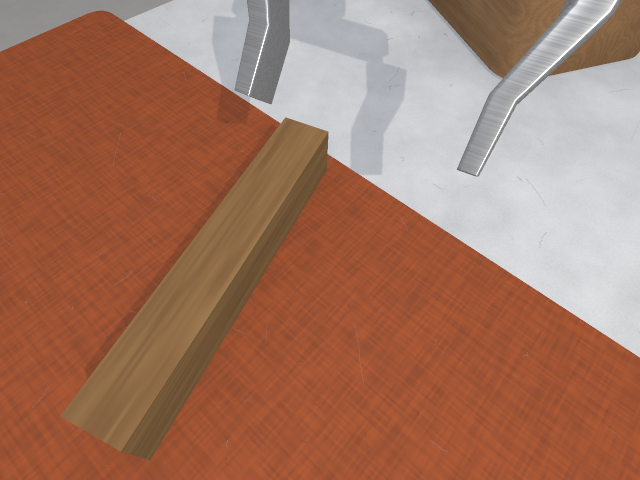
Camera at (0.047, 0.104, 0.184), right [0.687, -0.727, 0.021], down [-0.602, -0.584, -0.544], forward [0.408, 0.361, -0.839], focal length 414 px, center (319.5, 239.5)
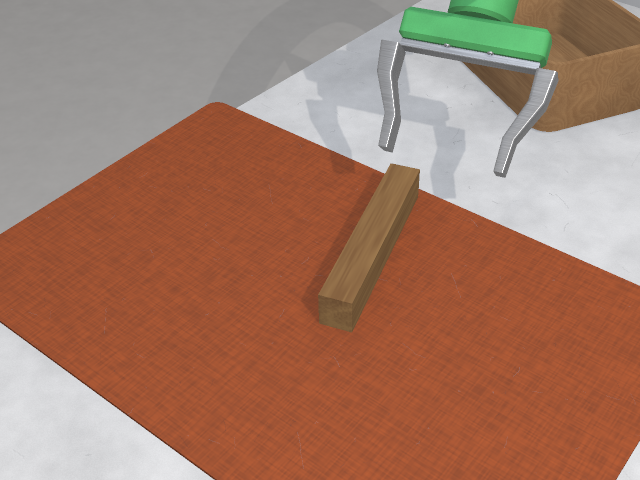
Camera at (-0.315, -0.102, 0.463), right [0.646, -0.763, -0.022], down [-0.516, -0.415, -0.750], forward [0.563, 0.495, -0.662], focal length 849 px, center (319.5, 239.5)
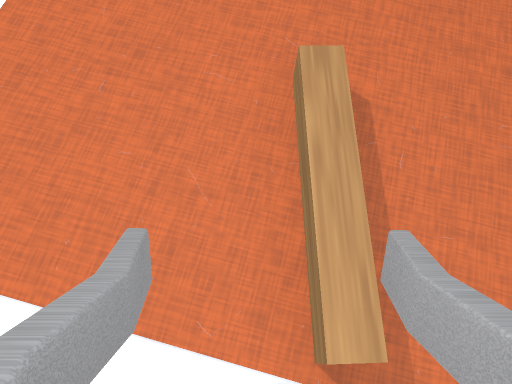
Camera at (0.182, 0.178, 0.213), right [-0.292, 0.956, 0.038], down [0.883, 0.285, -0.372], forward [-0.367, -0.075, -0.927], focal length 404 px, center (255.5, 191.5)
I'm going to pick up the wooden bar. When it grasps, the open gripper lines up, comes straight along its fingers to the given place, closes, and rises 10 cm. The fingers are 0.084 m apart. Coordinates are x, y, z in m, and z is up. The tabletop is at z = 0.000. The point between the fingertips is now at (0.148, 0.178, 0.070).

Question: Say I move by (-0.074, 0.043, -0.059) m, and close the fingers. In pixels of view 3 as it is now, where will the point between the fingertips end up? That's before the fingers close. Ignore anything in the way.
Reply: (374, 178)

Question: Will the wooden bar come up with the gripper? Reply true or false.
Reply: true

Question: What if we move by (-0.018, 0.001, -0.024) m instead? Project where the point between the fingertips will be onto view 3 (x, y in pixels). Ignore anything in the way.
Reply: (279, 230)

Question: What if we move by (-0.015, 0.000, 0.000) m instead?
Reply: (279, 218)

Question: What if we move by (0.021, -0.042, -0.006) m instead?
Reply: (138, 280)

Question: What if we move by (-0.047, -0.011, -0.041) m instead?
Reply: (269, 179)

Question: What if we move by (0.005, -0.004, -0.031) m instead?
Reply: (250, 280)

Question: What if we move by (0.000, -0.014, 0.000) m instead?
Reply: (232, 245)

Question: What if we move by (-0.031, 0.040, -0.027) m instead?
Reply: (370, 230)

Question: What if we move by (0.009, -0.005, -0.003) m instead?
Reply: (247, 277)
